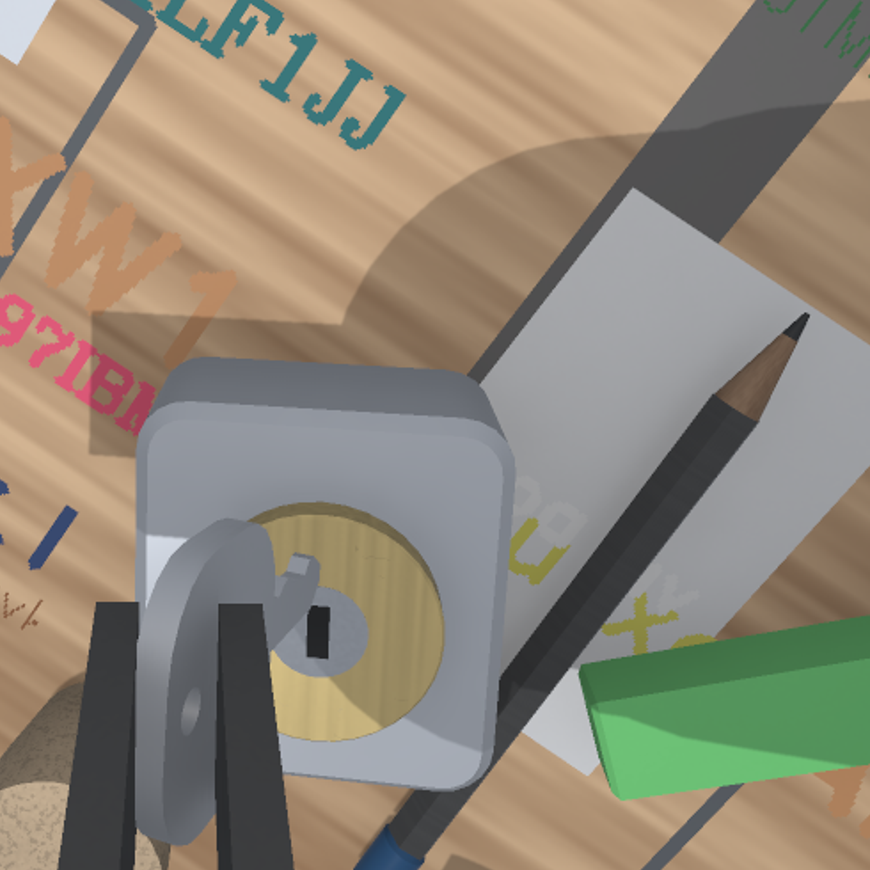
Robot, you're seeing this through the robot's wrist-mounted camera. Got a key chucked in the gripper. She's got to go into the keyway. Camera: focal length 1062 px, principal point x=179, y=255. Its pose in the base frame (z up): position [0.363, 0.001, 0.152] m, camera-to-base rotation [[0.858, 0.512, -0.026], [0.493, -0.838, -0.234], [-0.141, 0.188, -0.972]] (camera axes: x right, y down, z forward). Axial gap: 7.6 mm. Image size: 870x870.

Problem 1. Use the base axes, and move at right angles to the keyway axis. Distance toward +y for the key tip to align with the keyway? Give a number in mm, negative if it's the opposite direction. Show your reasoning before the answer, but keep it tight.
Move to the right ≈ 1.1 mm, along [0.87, 0.49, 0.00]
Move further from the camera ≈ 12.3 mm, along [0.49, -0.87, 0.00]
y: 1.1 × 0.49 + 12.3 × -0.87 = -10.2 mm
Final answer: -10.2
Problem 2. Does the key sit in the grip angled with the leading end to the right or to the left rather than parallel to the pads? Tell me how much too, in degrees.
right, 24°
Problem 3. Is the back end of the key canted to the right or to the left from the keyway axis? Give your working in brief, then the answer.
Leading end at x=310, y=570
30 mm back along its center line: x=213, y=667
If it were straight, that would be at x=304, y=726
The difference has a component of 93.4 px to the left
At about 10.87 px/mm, that's 93.4 / 10.87 = 8.6 mm
Its back end leans asin(8.6 / 30) = 17° that way, so its leading end points to the right
Final answer: left
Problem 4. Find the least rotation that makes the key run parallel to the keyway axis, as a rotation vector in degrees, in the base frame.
[-1, 19, 0]
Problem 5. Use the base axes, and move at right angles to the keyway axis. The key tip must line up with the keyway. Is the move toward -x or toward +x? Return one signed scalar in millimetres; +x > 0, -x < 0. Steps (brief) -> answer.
Move to the right ≈ 1.1 mm, along [0.87, 0.49, 0.00]
Move further from the camera ≈ 12.3 mm, along [0.49, -0.87, 0.00]
x: 1.1 × 0.87 + 12.3 × 0.49 = 7.0 mm
Final answer: +7.0
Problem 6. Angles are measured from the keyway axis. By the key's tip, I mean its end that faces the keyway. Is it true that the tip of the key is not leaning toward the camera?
Yes
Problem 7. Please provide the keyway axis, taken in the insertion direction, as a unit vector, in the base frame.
[0.00, 0.00, -1.00]
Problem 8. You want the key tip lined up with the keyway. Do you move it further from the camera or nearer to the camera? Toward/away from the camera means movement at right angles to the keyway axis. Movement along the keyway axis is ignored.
further
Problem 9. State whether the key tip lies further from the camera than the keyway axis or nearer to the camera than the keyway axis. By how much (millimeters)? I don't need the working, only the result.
nearer, 12.3 mm
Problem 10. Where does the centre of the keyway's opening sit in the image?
x=318, y=632
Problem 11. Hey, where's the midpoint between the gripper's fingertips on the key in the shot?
x=178, y=688
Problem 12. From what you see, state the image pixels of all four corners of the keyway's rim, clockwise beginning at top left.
x=308, y=604, x=330, y=606, x=328, y=659, x=305, y=657
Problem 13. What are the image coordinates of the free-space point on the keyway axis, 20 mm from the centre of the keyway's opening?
x=315, y=729
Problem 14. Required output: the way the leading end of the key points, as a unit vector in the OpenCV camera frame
[0.42, -0.03, 0.91]
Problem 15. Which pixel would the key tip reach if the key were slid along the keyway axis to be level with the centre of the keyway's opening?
x=312, y=541
